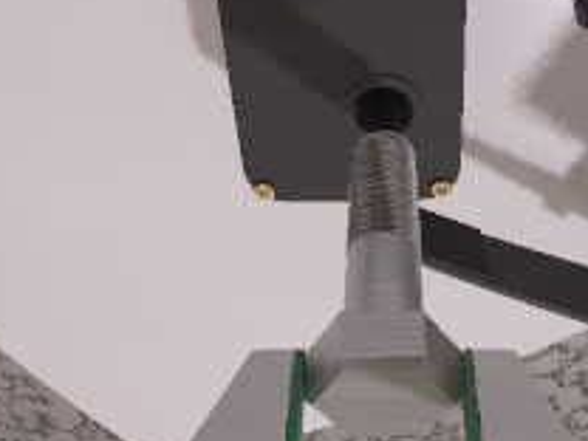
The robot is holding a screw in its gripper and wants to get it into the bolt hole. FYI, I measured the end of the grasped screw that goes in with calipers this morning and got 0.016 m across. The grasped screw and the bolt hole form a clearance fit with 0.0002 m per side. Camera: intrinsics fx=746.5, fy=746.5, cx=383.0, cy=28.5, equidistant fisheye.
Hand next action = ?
It's lined up and straight, so slide it straight in.
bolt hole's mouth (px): [383, 112]
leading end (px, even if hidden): [383, 154]
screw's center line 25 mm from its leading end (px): [383, 223]
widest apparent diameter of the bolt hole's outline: 61 px
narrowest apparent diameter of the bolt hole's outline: 50 px
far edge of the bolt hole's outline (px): [383, 136]
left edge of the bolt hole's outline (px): [352, 112]
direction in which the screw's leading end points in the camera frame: [0.00, -0.47, 0.88]
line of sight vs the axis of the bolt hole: 34°
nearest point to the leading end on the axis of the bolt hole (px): [383, 154]
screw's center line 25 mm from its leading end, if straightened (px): [383, 223]
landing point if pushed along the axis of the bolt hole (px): [383, 112]
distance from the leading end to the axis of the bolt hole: 0 mm
